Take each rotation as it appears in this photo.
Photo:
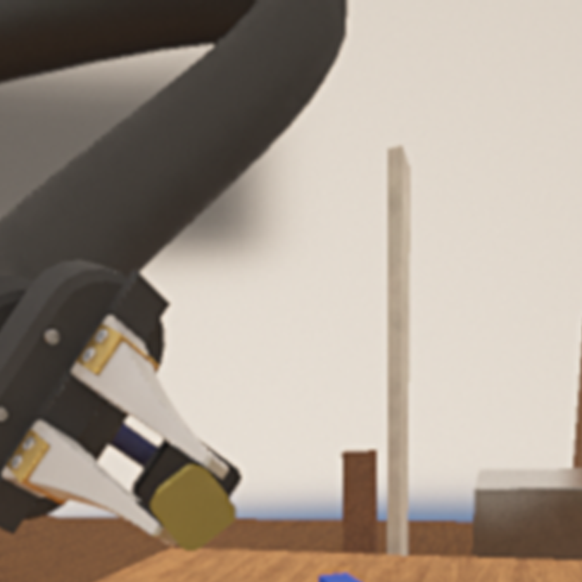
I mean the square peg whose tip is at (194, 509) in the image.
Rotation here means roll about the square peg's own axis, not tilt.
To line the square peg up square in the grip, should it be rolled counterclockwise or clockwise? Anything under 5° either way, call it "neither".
Counterclockwise
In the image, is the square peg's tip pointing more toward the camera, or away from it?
Toward
